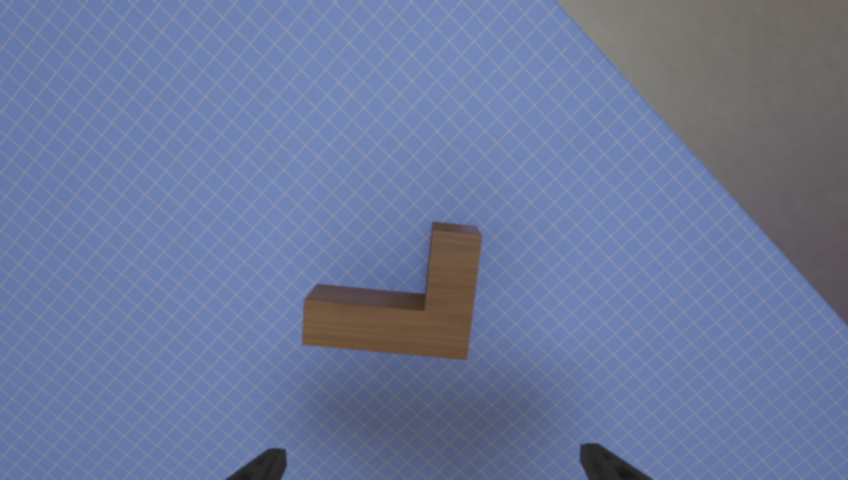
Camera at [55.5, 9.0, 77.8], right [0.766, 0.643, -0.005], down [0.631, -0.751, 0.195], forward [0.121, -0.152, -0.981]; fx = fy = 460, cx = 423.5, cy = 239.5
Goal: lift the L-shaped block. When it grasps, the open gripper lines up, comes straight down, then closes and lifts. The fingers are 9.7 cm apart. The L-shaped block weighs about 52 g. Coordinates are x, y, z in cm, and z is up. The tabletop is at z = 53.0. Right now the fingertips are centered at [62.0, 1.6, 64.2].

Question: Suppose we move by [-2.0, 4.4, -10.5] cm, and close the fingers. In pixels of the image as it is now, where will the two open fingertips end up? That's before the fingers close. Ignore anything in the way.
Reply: [364, 251] and [545, 247]

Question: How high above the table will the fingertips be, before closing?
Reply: 0.7 cm

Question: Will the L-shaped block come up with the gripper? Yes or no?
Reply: Yes
